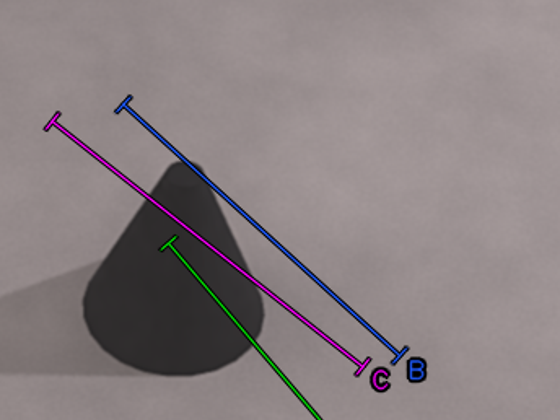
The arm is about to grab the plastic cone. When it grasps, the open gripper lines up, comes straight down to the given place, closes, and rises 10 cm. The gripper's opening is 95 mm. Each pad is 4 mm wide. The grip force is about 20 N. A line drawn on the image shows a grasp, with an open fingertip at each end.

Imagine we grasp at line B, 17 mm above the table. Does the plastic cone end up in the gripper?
No.
